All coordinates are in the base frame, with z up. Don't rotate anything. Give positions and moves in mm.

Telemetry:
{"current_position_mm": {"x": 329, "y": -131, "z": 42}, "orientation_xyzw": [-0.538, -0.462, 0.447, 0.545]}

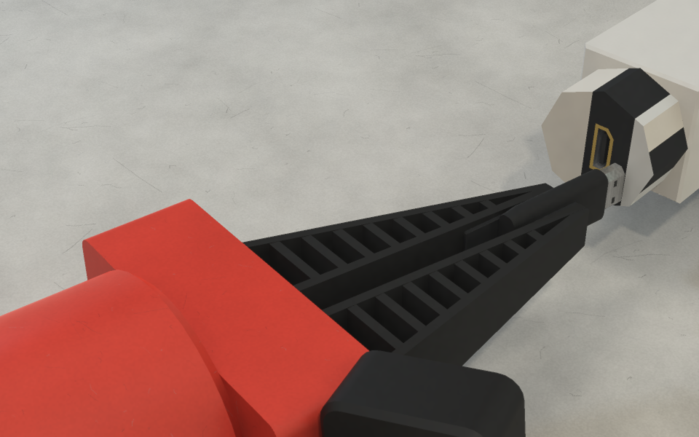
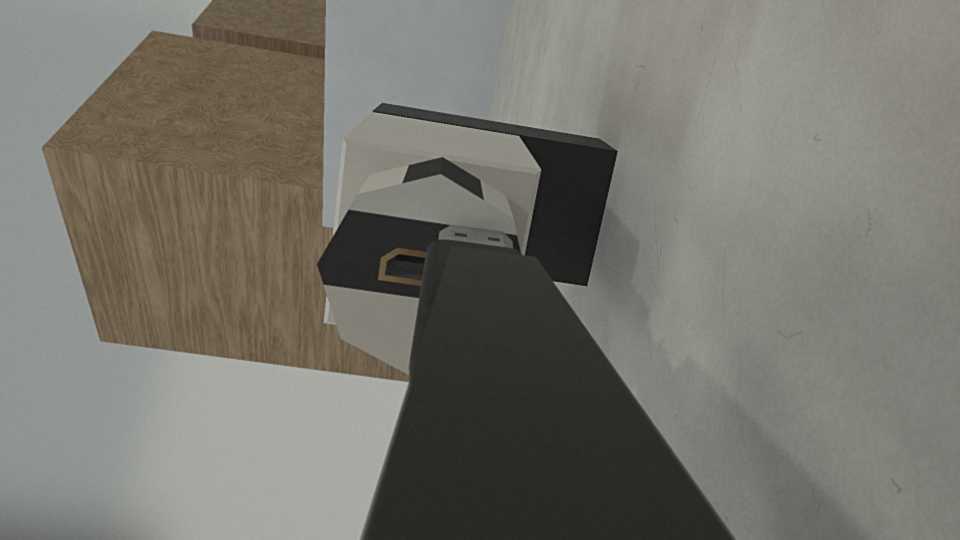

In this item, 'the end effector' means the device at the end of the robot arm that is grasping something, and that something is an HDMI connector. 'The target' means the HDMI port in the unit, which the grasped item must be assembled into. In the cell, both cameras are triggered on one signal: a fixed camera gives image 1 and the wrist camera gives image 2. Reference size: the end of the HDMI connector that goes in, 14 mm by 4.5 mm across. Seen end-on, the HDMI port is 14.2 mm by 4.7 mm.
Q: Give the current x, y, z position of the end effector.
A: {"x": 329, "y": -131, "z": 42}
